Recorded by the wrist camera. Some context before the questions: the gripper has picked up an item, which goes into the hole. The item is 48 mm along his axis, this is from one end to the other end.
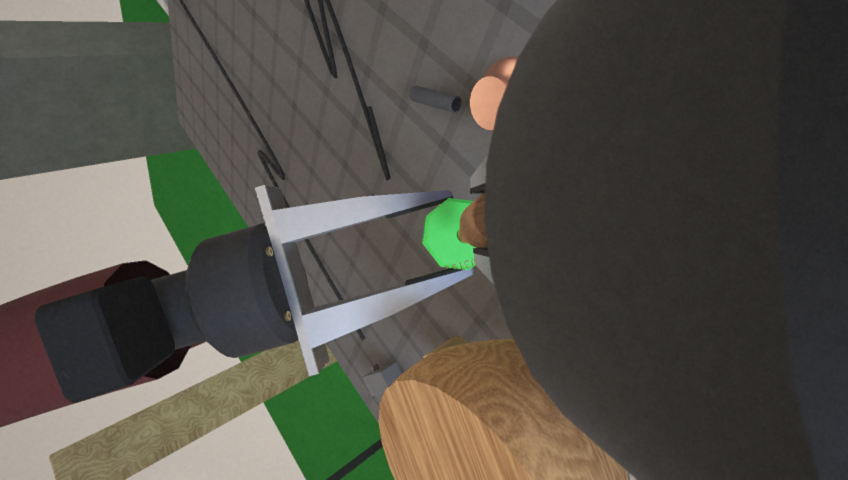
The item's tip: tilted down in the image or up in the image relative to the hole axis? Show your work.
Tip at (466, 234)
20 mm back along its center line: (477, 228)
If it were straight, that would be at (472, 235)
The difference has a component of 7.1 px up in the image
At about 2.57 px/mm, that's 7.1 / 2.57 = 2.8 mm
Its rear end leans asin(2.8 / 20) = 8° that way, so its tip points down in the image
Final answer: down
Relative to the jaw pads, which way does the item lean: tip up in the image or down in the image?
down
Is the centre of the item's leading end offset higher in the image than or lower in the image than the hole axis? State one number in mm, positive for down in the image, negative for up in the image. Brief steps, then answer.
Tip at (466, 234), hole at (465, 234)
Gap along the axis ≈ 18.2 mm
Pushed straight in, it lands at (461, 234)
Its miss has a component of 0.2 px up in the image
Scale that way ≈ 2.09 px/mm
Offset = 0.2 / 2.09 = 0.1 mm
Final answer: -0.1
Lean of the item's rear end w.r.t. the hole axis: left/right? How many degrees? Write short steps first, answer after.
Tip at (466, 234)
20 mm back along its center line: (477, 228)
If it were straight, that would be at (472, 235)
The difference has a component of 5.7 px right
At about 2.57 px/mm, that's 5.7 / 2.57 = 2.2 mm
Its rear end leans asin(2.2 / 20) = 6° that way, so its tip points left
Final answer: right, 6°
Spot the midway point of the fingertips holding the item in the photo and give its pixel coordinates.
(483, 220)
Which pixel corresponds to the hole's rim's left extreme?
(457, 234)
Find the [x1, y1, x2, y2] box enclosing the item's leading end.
[459, 227, 473, 241]
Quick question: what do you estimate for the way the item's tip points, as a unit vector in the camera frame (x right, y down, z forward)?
[-0.13, 0.12, 0.98]
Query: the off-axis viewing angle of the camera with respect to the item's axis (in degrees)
15°
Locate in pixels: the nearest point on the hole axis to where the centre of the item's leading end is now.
(470, 234)
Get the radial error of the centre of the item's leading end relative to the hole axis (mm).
1.7 mm
